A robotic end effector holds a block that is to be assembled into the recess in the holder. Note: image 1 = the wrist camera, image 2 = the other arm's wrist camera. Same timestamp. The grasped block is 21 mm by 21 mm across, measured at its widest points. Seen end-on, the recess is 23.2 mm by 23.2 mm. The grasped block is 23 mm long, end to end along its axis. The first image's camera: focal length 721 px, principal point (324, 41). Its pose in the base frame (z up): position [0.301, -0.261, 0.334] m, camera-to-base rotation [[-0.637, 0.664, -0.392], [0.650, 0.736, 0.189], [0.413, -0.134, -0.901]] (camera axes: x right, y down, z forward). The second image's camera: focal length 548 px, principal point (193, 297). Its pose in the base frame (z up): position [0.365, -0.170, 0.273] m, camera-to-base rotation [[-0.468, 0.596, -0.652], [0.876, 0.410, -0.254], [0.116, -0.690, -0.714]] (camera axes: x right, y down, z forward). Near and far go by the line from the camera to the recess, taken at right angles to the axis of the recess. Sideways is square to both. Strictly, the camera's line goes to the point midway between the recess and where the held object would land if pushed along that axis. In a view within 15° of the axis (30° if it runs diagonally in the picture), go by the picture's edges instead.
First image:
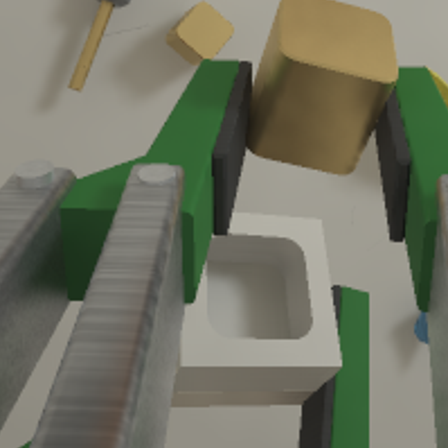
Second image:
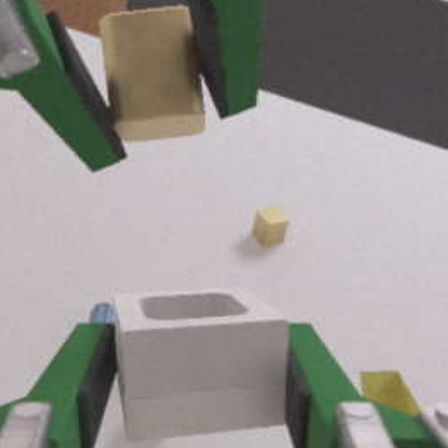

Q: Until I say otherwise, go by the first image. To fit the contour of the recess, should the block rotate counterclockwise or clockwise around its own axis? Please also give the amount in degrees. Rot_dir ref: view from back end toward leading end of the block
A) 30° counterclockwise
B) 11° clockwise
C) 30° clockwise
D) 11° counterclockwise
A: D
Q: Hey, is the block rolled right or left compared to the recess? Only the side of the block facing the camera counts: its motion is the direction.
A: left
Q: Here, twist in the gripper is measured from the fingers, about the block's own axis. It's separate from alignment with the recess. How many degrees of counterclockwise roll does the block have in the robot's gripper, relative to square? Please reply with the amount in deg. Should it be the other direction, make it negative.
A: 1
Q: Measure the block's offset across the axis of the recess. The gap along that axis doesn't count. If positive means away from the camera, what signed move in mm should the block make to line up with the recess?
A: -8 mm
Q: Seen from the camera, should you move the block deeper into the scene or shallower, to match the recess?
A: Shallower
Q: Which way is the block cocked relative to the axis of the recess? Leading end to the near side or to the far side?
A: near side
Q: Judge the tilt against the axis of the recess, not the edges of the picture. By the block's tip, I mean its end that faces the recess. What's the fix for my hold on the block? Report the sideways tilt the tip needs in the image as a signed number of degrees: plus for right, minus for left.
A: -8°
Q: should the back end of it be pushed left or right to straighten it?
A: right
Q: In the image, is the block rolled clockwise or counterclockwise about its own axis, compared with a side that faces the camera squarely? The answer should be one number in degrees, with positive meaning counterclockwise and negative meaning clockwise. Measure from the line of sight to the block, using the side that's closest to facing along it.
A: 13
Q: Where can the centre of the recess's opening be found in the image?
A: (259, 284)
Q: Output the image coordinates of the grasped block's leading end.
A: (301, 128)
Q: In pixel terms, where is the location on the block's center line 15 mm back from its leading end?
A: (325, 67)
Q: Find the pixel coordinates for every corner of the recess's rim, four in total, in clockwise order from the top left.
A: (205, 231), (302, 238), (315, 339), (208, 338)
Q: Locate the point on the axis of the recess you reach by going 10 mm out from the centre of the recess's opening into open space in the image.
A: (274, 263)
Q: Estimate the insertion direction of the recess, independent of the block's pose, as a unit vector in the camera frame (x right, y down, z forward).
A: [-0.38, 0.66, 0.65]
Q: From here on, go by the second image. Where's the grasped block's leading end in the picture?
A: (160, 129)
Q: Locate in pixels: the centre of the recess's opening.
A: (191, 305)
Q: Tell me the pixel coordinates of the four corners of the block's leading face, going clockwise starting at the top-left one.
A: (110, 123), (203, 113), (203, 134), (123, 143)
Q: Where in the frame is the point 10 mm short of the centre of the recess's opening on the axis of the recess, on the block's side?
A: (190, 262)
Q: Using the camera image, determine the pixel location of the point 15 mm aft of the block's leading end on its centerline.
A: (153, 64)
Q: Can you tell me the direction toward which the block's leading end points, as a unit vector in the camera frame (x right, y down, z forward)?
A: [0.11, 0.99, 0.07]
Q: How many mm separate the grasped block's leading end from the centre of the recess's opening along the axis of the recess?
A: 40 mm
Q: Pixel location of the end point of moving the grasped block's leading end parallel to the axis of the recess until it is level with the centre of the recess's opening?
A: (165, 295)
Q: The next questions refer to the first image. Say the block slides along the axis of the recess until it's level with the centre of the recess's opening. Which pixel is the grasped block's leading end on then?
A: (237, 232)
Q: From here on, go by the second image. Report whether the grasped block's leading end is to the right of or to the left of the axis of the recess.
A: left
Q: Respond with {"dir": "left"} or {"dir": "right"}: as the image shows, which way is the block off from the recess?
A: {"dir": "left"}
